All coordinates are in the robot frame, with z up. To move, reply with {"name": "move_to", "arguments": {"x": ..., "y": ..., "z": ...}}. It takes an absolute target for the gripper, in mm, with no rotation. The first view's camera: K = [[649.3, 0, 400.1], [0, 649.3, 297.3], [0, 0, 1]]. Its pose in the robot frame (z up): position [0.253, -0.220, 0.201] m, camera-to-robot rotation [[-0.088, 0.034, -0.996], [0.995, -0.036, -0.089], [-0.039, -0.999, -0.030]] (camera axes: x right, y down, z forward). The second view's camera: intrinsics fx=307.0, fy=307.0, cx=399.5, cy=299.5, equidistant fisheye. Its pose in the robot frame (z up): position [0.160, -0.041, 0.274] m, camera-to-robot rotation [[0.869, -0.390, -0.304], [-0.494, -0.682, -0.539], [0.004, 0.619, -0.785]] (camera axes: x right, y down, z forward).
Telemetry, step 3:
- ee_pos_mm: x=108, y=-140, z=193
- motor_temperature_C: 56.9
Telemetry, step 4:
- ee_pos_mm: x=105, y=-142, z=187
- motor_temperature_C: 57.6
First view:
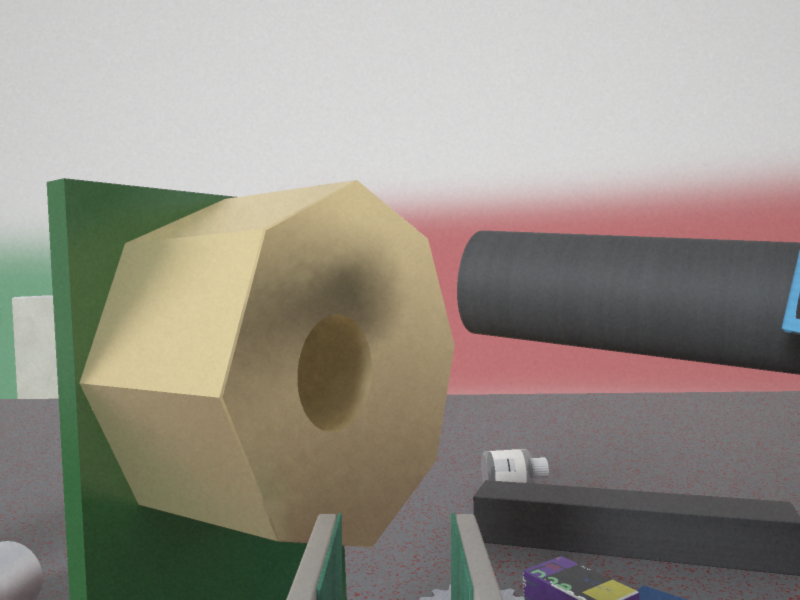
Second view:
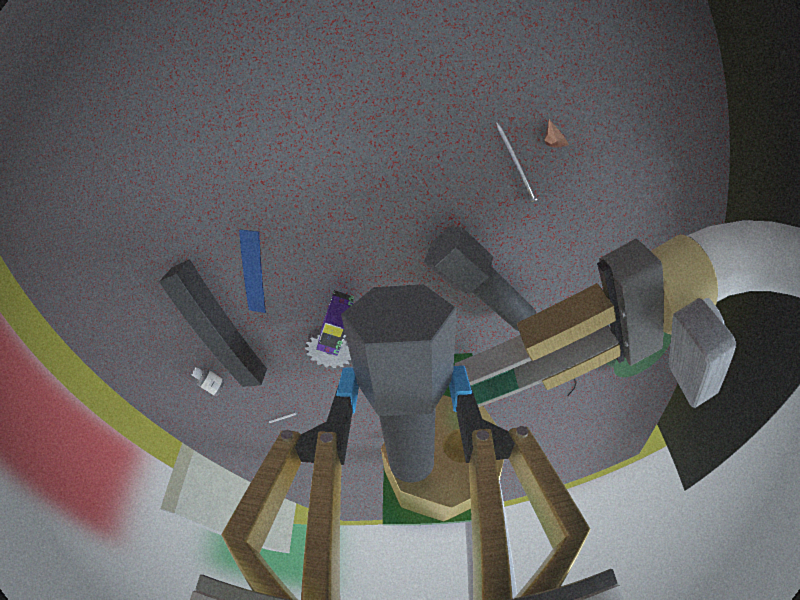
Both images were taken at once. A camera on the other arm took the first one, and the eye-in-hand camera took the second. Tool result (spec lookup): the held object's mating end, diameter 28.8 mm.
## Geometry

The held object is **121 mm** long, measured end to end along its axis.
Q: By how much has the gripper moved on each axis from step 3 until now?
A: x=-3, y=-2, z=-6
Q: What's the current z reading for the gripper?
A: 187 mm
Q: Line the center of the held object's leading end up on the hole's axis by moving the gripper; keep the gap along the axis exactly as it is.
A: {"name": "move_to", "arguments": {"x": 139, "y": -160, "z": 166}}
